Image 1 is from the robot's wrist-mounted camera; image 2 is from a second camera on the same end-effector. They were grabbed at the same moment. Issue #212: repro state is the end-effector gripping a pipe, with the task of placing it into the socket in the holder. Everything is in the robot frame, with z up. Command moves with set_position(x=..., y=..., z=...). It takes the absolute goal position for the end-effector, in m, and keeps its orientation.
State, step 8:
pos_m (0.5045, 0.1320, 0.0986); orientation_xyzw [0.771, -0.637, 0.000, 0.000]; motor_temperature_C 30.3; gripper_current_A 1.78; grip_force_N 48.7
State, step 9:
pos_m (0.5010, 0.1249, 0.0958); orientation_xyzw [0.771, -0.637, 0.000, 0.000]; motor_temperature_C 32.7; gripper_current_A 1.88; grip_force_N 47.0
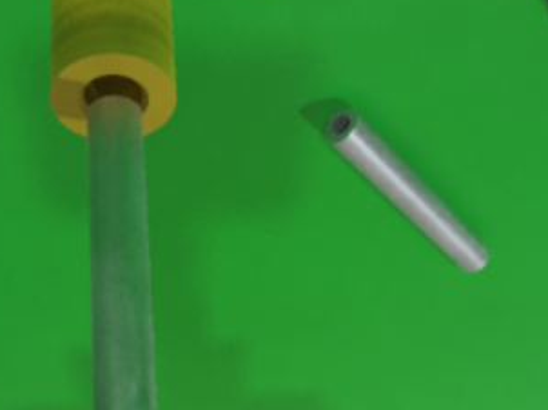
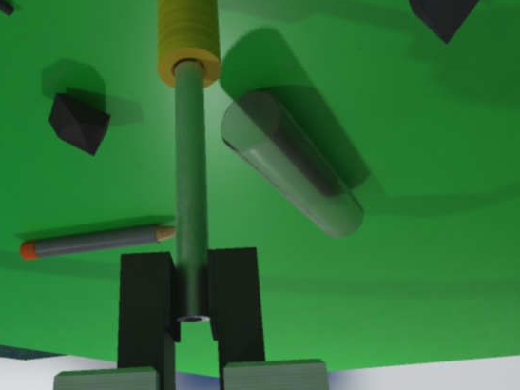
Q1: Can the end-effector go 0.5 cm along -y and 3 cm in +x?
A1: set_position(x=0.5310, y=0.1199, z=0.0958)
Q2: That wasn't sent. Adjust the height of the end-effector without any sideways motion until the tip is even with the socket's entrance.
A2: set_position(x=0.5010, y=0.1249, z=0.0944)
